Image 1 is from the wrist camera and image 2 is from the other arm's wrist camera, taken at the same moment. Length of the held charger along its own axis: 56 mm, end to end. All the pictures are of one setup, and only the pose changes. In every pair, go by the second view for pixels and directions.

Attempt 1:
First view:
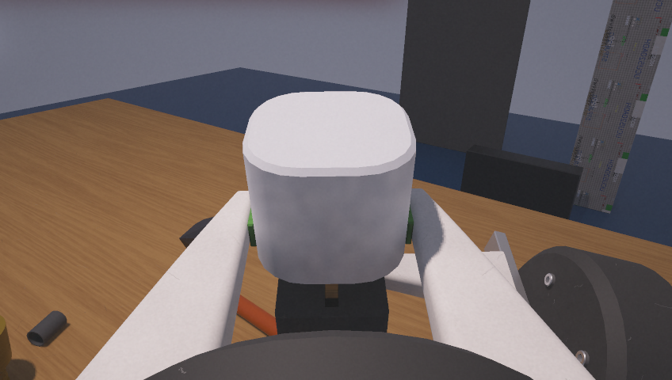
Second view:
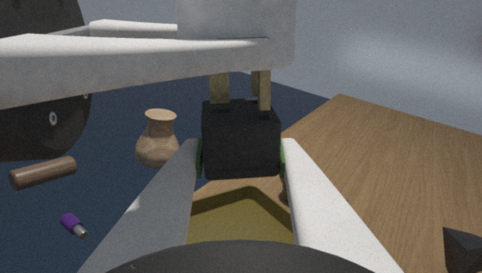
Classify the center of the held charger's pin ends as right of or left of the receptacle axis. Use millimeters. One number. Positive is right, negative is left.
0.0

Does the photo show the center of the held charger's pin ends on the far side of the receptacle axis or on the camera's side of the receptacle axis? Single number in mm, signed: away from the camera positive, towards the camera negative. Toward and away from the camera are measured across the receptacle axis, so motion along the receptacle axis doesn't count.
0.0

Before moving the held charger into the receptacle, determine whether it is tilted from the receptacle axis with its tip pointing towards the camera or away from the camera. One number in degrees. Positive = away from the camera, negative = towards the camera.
0

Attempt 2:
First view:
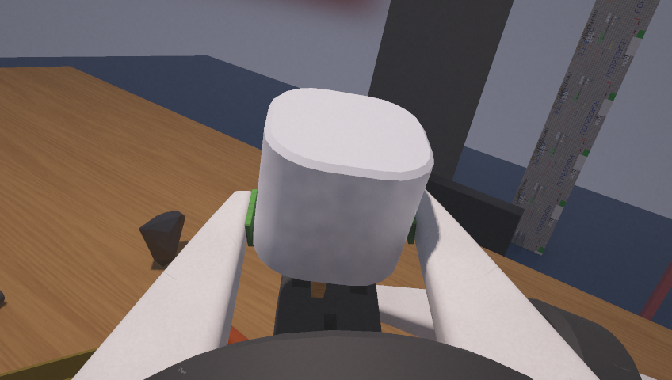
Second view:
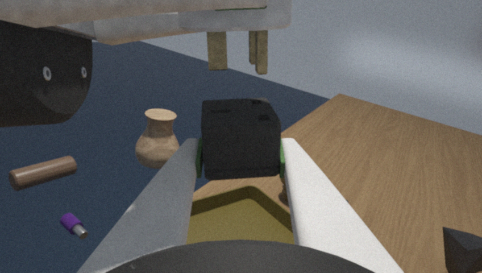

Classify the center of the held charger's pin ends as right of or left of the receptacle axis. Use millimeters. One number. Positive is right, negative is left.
-0.5

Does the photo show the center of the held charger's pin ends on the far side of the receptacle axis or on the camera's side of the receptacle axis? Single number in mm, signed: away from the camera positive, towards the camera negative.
7.3

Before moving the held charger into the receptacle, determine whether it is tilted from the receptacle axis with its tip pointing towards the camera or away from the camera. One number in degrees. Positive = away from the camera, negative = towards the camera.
0

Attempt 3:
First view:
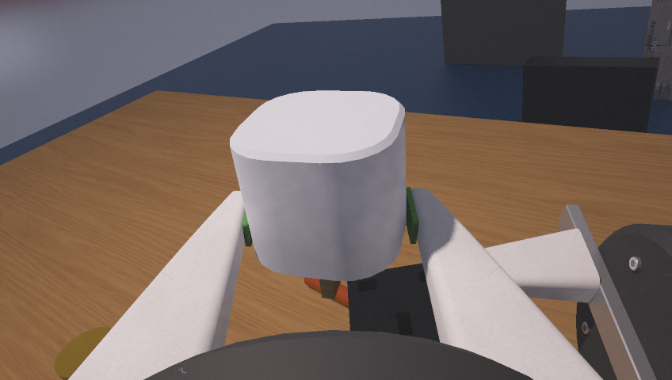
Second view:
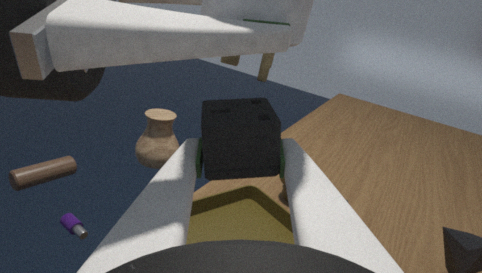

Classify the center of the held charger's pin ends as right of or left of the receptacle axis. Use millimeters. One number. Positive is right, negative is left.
3.6

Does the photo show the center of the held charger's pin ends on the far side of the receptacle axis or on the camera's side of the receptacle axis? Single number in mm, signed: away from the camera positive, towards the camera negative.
19.0

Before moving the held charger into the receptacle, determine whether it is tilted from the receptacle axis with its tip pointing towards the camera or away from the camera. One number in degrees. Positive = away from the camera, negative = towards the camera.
7

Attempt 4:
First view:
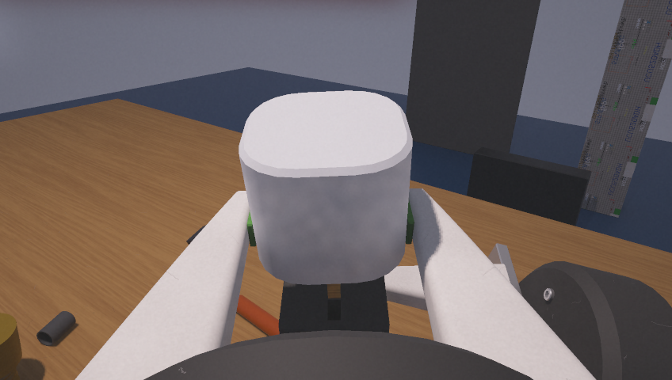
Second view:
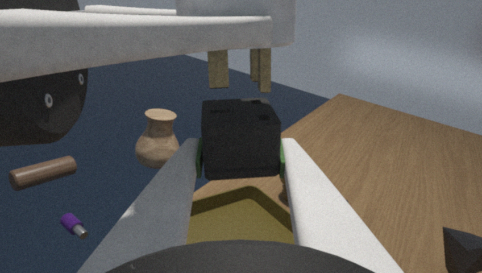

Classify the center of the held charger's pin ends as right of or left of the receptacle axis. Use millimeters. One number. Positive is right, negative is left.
0.0

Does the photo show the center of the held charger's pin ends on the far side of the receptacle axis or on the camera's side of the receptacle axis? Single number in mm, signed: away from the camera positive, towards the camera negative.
0.0

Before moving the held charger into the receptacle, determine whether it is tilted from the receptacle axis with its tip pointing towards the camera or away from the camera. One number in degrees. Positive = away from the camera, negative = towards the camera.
-2

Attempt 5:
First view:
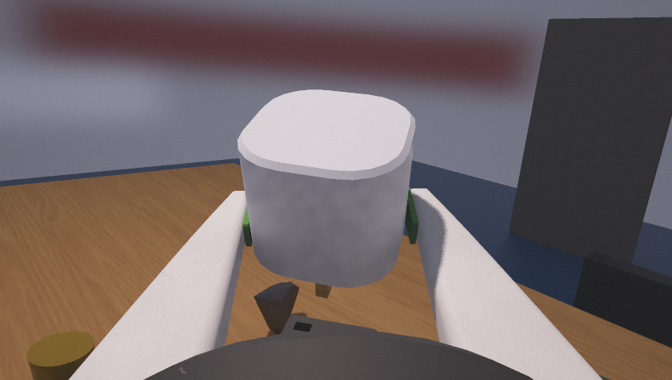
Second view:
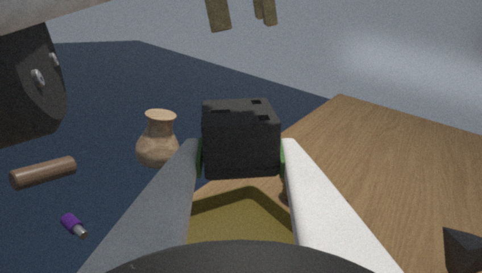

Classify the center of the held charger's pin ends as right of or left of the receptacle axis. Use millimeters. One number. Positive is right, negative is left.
2.1

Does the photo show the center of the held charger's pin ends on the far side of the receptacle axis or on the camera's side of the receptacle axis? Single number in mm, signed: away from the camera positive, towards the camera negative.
-3.1

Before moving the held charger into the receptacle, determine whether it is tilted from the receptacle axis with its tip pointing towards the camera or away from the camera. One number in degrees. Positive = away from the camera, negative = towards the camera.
4
